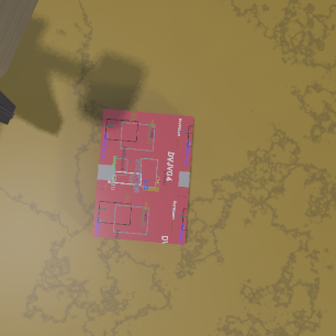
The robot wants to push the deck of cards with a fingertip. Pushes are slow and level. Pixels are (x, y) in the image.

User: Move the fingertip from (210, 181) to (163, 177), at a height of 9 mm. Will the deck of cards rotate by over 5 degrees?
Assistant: No
